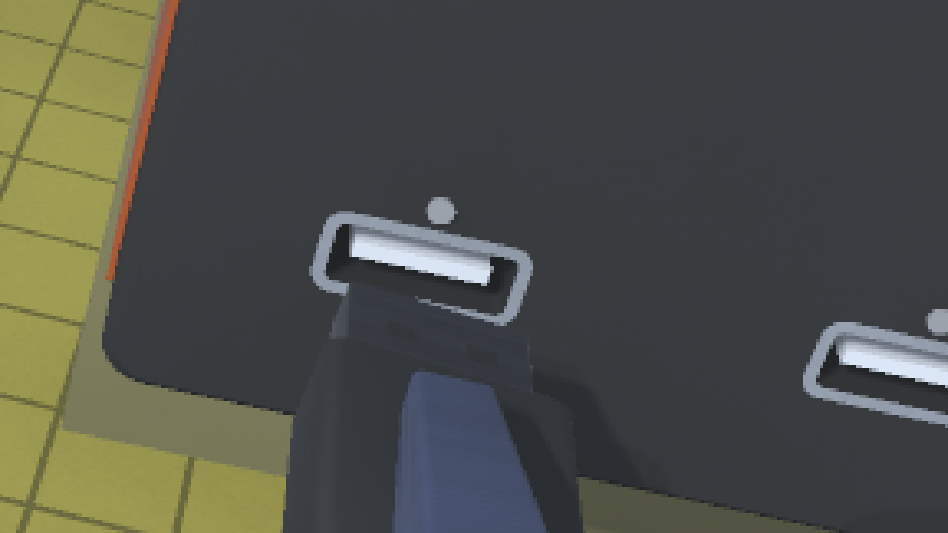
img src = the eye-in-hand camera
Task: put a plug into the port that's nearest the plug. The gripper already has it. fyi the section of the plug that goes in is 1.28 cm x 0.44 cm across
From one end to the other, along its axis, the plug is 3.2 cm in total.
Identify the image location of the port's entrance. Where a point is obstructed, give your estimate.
(421, 269)
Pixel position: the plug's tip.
(430, 329)
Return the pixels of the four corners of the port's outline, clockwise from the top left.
(339, 220), (521, 261), (502, 317), (322, 278)
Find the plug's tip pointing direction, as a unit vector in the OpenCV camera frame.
[0.07, -0.43, 0.90]
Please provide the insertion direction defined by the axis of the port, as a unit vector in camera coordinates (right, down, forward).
[0.04, -0.43, 0.90]
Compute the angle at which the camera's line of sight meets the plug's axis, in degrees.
37
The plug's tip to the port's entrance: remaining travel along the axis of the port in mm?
9 mm
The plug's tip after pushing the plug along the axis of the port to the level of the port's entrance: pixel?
(426, 252)
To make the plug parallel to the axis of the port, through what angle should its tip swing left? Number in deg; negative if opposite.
+1
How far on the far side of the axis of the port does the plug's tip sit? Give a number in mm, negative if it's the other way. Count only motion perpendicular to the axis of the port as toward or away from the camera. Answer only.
-1
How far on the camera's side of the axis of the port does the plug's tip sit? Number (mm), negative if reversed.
+1
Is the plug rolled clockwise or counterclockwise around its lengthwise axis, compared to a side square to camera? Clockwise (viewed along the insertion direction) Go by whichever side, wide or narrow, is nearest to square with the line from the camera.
clockwise
